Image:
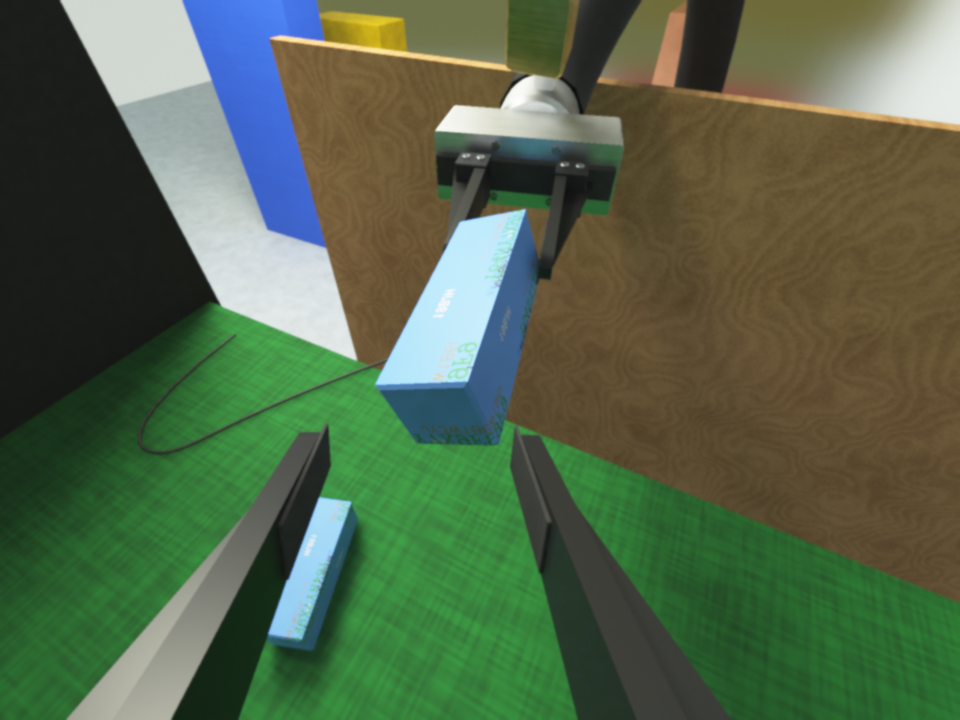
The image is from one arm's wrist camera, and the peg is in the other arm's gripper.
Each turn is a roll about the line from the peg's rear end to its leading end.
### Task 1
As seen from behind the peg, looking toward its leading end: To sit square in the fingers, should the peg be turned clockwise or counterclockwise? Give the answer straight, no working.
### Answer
Counterclockwise
